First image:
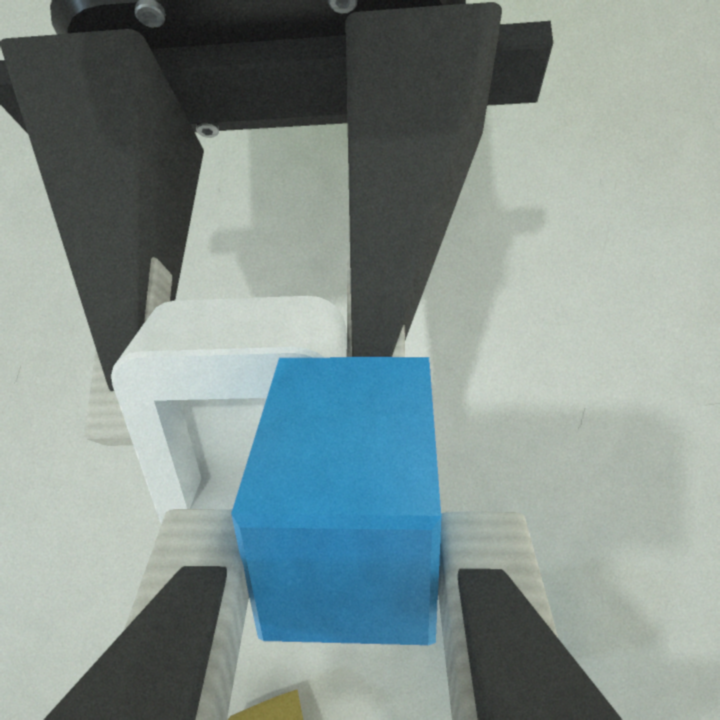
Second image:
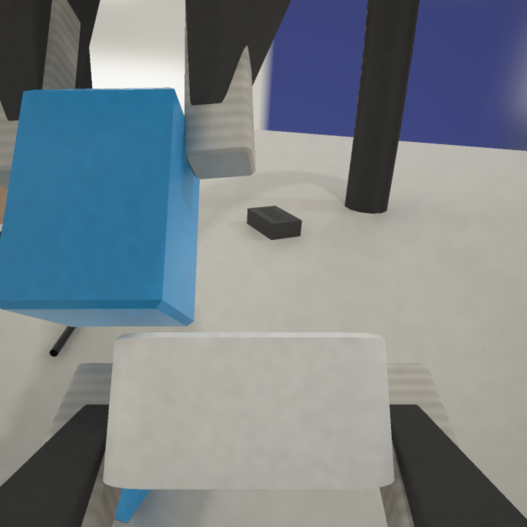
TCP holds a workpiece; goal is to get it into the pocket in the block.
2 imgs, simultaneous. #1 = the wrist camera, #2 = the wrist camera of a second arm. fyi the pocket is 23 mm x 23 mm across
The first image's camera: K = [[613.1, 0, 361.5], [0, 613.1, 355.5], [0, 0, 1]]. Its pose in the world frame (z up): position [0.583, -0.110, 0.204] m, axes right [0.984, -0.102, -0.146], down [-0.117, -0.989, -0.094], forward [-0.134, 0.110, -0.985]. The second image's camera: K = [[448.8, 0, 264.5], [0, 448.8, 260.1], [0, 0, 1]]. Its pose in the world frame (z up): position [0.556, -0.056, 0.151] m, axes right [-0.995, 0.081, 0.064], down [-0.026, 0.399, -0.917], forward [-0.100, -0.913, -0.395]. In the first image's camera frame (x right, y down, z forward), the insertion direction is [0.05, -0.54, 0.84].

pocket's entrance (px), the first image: (244, 458)
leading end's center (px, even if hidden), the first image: (357, 412)
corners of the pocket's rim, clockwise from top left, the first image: (153, 400), (310, 396), (326, 511), (188, 512)
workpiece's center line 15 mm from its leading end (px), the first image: (349, 490)
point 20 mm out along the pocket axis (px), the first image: (211, 565)
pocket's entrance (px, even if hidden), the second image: (248, 344)
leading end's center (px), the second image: (107, 319)
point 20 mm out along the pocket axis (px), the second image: (249, 221)
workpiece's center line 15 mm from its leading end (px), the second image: (116, 212)
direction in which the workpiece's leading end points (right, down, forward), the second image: [0.00, 0.97, -0.25]
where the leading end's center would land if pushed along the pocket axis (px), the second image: (105, 338)
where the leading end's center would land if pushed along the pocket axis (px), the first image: (358, 401)
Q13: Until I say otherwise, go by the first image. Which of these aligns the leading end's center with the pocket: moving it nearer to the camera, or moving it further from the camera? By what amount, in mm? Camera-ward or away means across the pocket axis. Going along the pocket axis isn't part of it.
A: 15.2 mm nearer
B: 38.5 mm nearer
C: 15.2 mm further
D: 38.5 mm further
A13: C
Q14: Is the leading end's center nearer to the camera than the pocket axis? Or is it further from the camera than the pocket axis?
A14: nearer
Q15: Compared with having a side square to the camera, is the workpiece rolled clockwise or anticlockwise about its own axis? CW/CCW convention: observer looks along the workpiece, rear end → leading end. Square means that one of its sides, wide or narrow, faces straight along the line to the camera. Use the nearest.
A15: anticlockwise
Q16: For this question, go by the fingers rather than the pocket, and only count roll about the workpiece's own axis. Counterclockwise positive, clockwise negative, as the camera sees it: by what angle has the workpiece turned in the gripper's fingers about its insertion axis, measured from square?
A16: 3°
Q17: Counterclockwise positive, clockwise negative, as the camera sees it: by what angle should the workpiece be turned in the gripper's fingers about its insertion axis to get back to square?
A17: -3°
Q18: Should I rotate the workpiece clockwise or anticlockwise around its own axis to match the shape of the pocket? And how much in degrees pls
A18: anticlockwise, 2°
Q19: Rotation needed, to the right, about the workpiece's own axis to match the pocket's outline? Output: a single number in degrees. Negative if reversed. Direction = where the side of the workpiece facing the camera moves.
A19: -2
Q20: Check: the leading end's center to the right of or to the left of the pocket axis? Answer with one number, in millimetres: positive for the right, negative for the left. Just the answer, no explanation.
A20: +14.6
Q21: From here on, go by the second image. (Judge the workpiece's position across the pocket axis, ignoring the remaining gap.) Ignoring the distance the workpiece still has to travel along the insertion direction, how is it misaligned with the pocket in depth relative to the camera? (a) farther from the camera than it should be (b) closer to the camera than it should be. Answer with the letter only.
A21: b
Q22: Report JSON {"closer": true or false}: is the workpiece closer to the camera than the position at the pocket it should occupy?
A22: {"closer": true}
